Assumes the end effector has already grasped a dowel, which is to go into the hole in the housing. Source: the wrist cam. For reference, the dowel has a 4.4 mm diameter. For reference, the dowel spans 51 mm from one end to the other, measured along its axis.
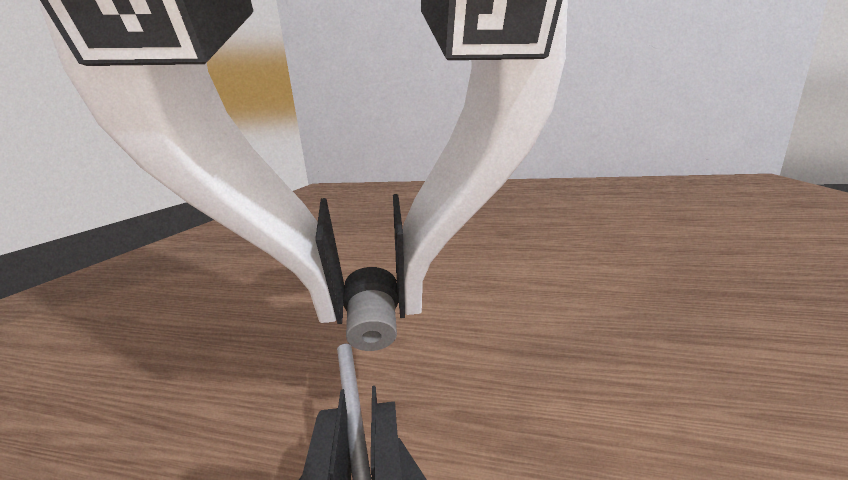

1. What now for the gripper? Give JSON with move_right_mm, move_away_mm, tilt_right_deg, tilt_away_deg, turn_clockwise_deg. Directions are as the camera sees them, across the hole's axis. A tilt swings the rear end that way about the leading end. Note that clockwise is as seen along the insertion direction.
{"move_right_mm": 8.4, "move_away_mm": -2.6, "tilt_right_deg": -9, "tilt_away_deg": -2, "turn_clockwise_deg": 0}
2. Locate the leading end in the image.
x=344, y=346
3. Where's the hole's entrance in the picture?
x=371, y=336
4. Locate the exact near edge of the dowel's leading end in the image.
x=344, y=343
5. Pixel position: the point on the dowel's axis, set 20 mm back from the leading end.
x=352, y=410
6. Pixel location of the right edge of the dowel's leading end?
x=349, y=345
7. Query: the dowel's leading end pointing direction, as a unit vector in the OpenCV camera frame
[-0.28, -0.65, 0.71]
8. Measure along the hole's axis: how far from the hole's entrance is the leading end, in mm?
1.5 mm
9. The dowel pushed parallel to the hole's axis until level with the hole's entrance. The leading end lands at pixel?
x=344, y=342
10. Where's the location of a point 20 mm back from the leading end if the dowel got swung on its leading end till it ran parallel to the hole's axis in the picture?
x=340, y=410
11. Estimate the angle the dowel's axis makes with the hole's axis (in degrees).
9
